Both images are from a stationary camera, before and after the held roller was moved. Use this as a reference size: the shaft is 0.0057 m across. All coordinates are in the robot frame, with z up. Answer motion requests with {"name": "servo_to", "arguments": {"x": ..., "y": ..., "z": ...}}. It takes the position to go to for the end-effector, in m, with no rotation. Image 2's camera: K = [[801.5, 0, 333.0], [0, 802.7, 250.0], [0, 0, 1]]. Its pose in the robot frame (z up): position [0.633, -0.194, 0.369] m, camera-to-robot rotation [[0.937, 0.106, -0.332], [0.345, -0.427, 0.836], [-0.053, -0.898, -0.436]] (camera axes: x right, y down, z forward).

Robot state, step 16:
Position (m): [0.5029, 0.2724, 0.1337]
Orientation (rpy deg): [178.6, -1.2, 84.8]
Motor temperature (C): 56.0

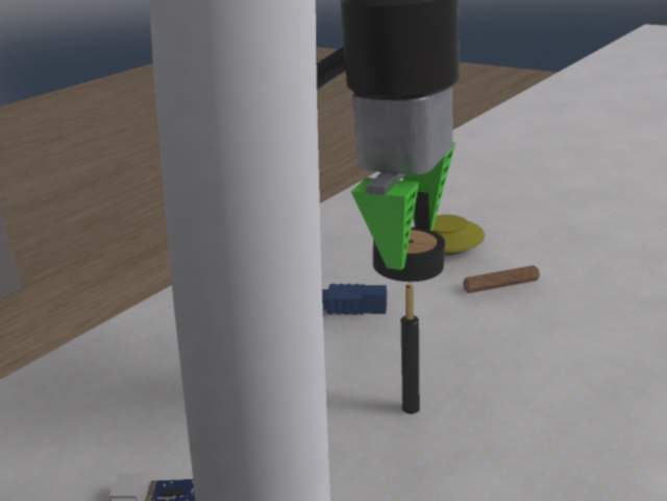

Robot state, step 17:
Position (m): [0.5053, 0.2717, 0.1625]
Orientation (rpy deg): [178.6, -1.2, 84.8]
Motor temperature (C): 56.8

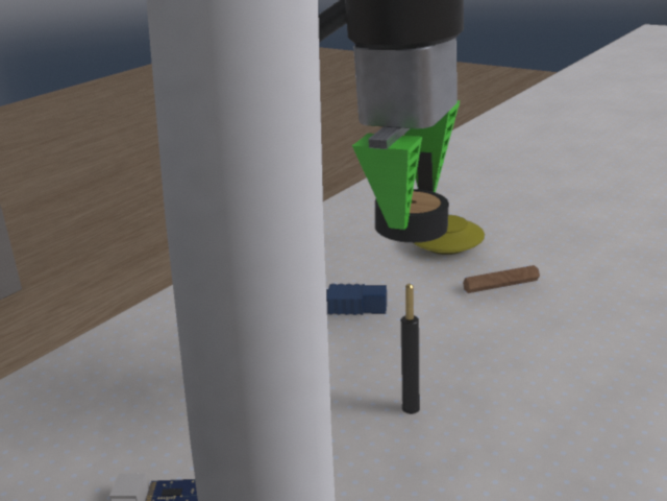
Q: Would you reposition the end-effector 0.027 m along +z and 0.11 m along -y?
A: {"name": "servo_to", "arguments": {"x": 0.5053, "y": 0.1617, "z": 0.1895}}
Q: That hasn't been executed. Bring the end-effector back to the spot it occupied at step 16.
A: {"name": "servo_to", "arguments": {"x": 0.5029, "y": 0.2724, "z": 0.1337}}
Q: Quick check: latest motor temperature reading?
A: 56.8 C
